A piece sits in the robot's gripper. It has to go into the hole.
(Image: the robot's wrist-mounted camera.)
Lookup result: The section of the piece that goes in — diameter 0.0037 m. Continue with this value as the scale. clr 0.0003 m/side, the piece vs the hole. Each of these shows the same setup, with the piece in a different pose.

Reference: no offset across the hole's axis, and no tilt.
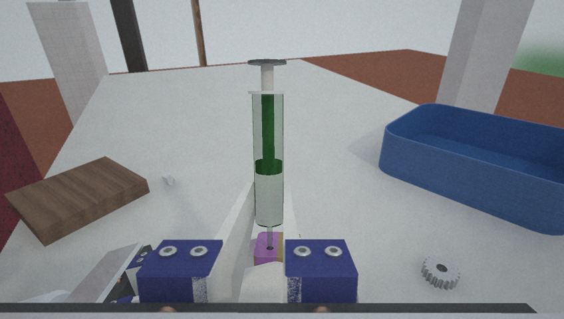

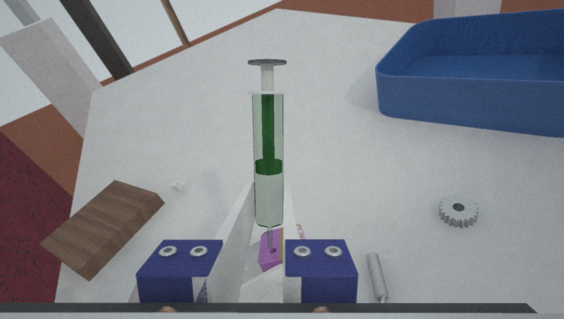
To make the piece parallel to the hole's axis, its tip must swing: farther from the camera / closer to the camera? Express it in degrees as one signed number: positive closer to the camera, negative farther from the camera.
-5
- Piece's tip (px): (269, 247)
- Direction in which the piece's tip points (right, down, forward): [0.00, 0.97, 0.23]

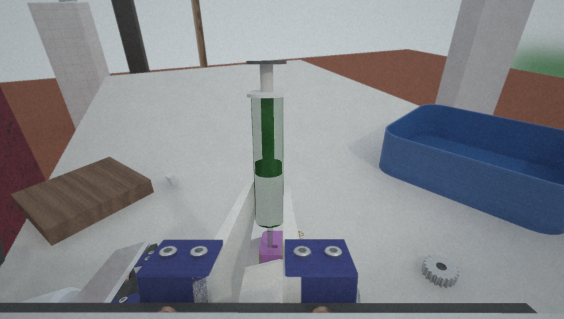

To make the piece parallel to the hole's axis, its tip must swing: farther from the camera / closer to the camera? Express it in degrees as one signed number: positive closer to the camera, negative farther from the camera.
+4
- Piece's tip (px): (270, 246)
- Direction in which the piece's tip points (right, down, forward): [0.01, 0.95, 0.31]

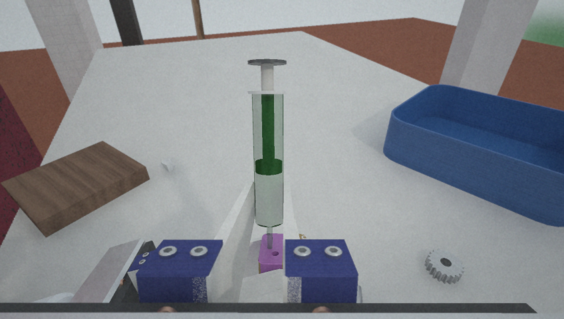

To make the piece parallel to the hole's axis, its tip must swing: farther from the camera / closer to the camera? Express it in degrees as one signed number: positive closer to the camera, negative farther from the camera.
-5
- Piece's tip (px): (269, 247)
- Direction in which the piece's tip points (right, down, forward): [0.00, 0.97, 0.23]

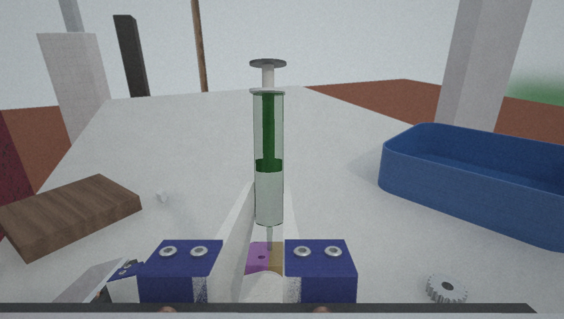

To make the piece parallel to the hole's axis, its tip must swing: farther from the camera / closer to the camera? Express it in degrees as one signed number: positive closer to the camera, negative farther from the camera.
0
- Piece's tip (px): (269, 249)
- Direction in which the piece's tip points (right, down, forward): [0.00, 0.99, 0.14]
